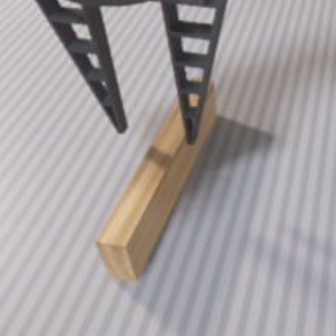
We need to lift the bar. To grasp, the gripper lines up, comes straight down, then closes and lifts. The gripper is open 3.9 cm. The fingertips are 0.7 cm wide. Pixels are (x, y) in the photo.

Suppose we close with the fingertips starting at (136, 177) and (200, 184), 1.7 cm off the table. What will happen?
It's held firmly, and lifts cleanly.
